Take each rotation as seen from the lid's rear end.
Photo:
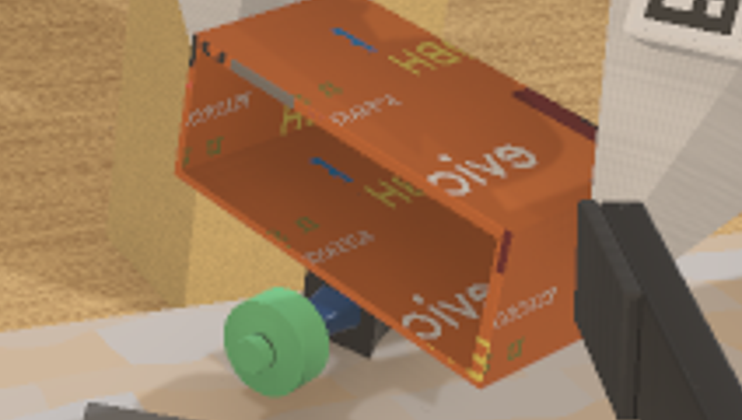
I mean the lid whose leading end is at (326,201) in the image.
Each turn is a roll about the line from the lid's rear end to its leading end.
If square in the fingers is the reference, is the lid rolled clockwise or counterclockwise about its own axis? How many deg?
15° counterclockwise

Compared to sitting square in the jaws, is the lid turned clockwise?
No
